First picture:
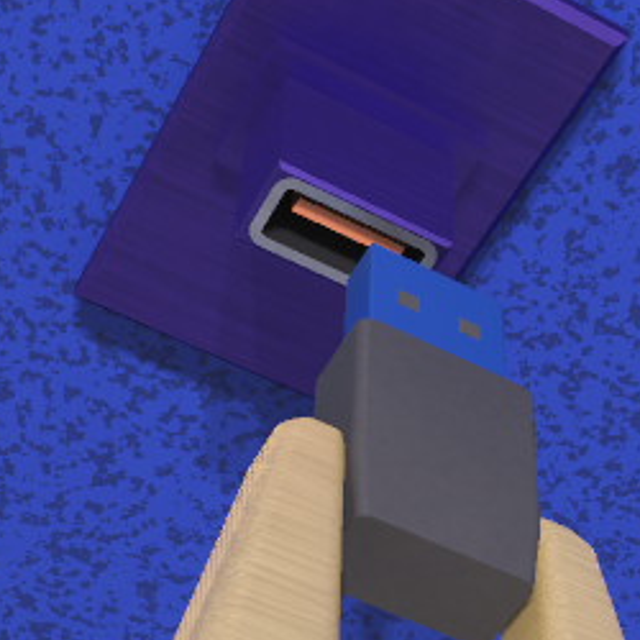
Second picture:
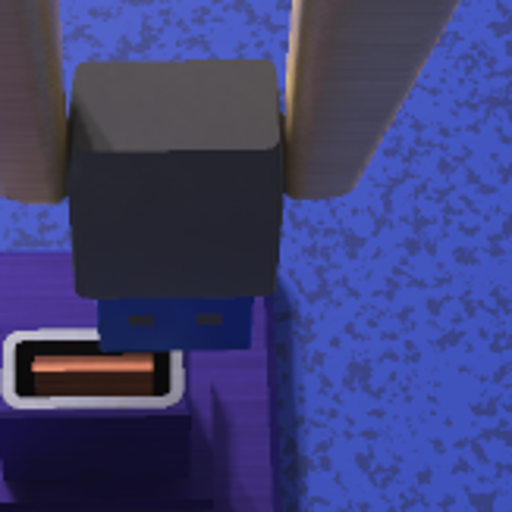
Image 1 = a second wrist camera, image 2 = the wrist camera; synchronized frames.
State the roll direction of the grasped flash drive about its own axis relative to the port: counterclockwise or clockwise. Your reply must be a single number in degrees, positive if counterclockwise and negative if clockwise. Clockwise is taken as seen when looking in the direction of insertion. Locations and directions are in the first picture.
0

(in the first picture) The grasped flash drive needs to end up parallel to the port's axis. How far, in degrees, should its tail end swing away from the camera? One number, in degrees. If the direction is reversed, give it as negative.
0

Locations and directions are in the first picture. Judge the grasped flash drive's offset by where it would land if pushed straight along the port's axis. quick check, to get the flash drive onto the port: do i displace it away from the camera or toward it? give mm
toward the camera, 1.6 mm

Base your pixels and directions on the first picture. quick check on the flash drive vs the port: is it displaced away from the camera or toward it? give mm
away from the camera, 1.6 mm

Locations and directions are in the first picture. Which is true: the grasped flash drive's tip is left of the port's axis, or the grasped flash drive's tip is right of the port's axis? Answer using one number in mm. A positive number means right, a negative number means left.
+6.6
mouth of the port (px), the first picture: (343, 243)
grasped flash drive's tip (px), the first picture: (424, 291)
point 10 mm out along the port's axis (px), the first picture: (339, 318)
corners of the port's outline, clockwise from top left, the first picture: (287, 186), (427, 252), (396, 297), (258, 233)
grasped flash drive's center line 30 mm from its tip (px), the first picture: (424, 551)
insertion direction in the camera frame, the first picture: [0.00, -0.70, 0.71]
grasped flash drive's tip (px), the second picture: (174, 327)
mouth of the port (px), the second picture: (92, 368)
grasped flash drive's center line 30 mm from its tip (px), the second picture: (175, 129)
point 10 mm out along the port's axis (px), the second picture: (89, 311)
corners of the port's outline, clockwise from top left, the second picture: (14, 341), (170, 339), (171, 395), (14, 398)
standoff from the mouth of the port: 4.0 mm
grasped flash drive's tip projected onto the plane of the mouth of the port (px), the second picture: (174, 349)
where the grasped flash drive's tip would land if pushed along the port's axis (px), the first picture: (425, 262)
